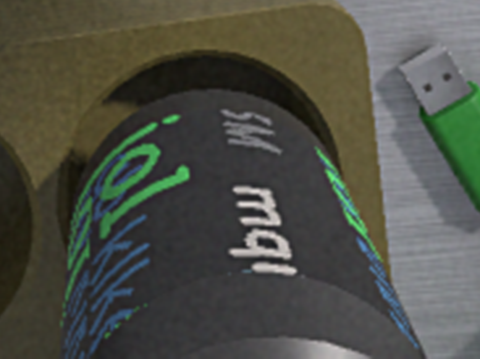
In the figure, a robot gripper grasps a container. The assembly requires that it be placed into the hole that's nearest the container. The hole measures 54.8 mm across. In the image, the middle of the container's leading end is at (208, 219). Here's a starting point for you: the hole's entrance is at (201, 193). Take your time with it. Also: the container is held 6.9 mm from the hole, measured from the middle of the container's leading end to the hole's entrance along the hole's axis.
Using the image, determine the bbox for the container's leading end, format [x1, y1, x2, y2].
[82, 94, 334, 342]
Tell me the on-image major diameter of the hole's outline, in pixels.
272 px
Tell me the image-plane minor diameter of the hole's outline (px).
259 px
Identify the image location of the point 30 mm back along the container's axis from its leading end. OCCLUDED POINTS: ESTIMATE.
(230, 336)
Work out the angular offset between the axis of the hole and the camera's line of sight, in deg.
31.0°
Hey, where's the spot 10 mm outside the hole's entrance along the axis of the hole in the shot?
(209, 222)
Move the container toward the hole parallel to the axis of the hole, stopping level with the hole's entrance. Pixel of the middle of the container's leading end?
(203, 199)
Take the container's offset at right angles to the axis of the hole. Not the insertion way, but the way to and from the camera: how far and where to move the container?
1 mm closer to the camera
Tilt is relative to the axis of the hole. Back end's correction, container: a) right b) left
a
